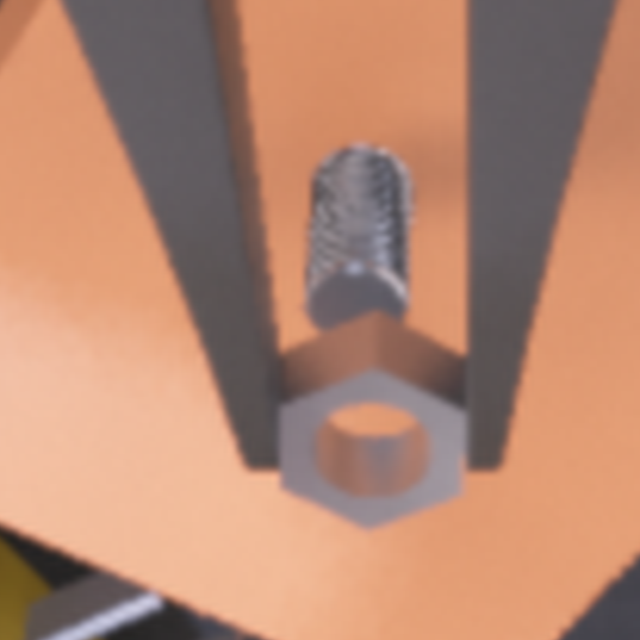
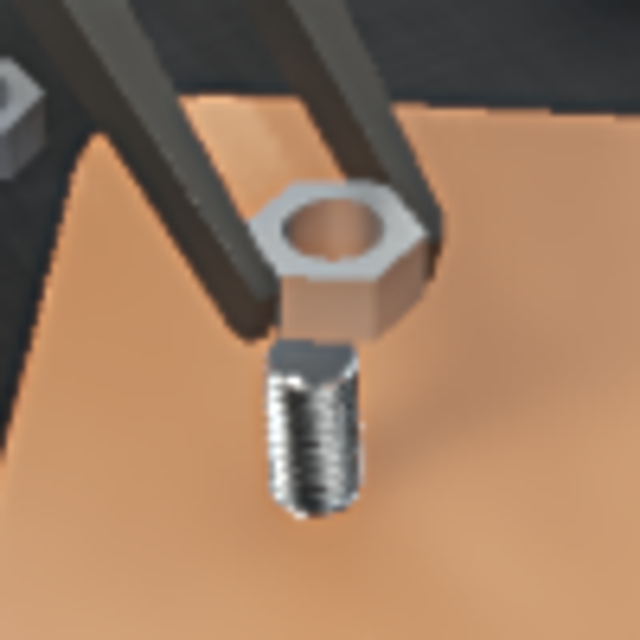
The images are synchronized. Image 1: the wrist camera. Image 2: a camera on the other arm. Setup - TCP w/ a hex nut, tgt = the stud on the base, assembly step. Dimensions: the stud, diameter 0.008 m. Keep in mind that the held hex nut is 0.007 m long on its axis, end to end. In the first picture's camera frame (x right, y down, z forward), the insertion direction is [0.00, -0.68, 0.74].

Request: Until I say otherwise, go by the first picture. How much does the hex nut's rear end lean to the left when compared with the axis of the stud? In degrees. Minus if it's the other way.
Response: 0
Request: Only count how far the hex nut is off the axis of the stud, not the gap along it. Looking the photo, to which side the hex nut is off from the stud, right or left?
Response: Right
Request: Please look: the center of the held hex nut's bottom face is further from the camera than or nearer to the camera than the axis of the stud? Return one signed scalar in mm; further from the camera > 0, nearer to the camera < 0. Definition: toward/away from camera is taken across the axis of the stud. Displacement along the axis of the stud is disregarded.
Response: 1.7
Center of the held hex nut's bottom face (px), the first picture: (374, 390)
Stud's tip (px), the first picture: (356, 308)
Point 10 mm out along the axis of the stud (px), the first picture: (351, 398)
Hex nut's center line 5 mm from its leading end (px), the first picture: (372, 435)
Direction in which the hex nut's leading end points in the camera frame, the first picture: [0.00, -0.65, 0.76]
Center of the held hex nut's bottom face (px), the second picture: (336, 295)
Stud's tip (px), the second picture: (311, 354)
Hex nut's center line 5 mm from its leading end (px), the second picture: (334, 246)
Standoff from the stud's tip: 7.2 mm
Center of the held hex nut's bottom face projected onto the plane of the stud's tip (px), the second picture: (337, 361)
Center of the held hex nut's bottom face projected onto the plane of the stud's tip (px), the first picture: (377, 326)
